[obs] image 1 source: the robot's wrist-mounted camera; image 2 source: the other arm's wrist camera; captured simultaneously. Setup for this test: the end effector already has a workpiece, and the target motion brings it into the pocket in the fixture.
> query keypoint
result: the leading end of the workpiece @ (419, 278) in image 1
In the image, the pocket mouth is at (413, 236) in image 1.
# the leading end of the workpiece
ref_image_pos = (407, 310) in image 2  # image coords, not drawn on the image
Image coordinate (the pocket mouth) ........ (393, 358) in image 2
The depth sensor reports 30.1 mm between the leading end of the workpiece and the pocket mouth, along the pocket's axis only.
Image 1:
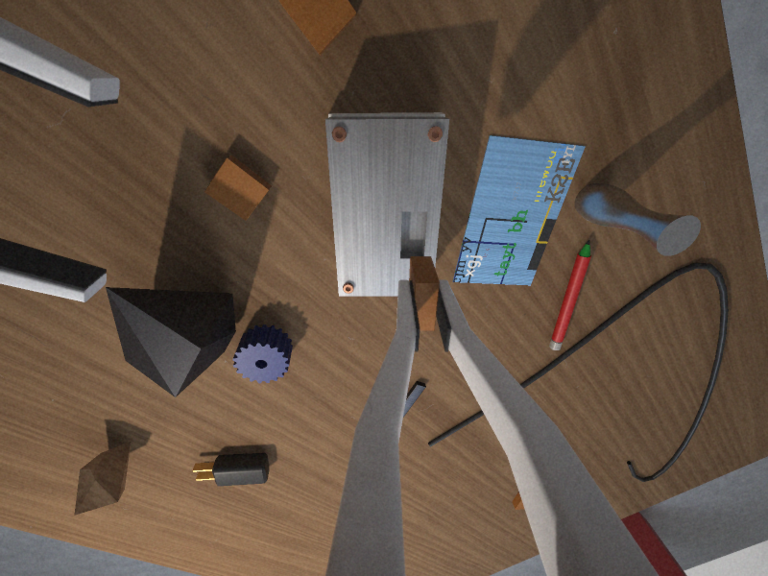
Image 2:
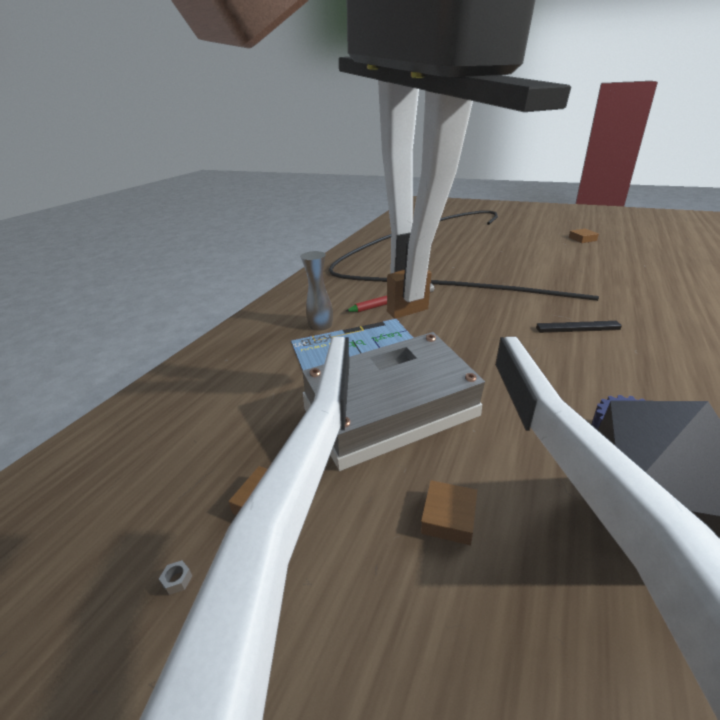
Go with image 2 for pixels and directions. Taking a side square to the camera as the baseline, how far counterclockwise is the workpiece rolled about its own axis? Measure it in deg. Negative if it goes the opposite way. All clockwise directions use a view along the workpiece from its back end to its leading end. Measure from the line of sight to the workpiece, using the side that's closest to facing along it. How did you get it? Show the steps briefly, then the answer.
Across its leading end, its midline runs from (390, 315) to (424, 305)
Square to the camera, that would run from (388, 309) to (427, 311)
So it's rolled about 32° counterclockwise
=> 32

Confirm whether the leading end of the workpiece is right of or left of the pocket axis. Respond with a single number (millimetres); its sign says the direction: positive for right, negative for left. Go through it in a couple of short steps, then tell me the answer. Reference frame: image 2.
Leading end at (407, 310), pocket at (393, 358)
Gap along the axis ≈ 30.1 mm
Pushed straight in, it lands at (404, 354)
Its miss has a component of 10.4 px right
Scale that way ≈ 1.74 px/mm
Offset = 10.4 / 1.74 = 6.0 mm
=> 6.0

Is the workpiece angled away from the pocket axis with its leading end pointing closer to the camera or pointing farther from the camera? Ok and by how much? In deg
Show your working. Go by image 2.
If it were straight, the workpiece would be seen about 58° from end-on
It's seen about 57° from end-on
Its back end leans 58 - 57 = 1° closer to the camera, so its leading end points farther from the camera
=> 1° farther

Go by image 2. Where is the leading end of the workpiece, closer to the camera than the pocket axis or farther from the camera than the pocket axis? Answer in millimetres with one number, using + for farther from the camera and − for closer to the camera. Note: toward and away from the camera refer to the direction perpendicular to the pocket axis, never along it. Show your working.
Image 2: leading end at (407, 310), pocket at (393, 358)
Image 1: leading end at (419, 278), pocket at (413, 236)
Let g be the gap along the axis, d the offset away from image 2's camera, and s the offset to the right in image 2
s ≈ 6.0 mm
In image 2 it looks 25.8 mm out along the axis: 0.78 g + 0.63 d - 0.01 s = 25.8
In image 1 it looks -1.6 mm across the axis (right is positive): 0.69 d - 0.73 s = -1.6
Solving: g = 29.9 mm, d = 4.0 mm
=> 4.0
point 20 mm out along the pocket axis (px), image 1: (417, 253)
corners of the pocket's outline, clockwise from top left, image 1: (401, 211), (427, 211), (424, 258), (400, 258)
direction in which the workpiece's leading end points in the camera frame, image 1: [0.01, -0.49, 0.87]
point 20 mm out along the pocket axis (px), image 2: (395, 329)
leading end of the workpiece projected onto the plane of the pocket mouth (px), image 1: (413, 249)
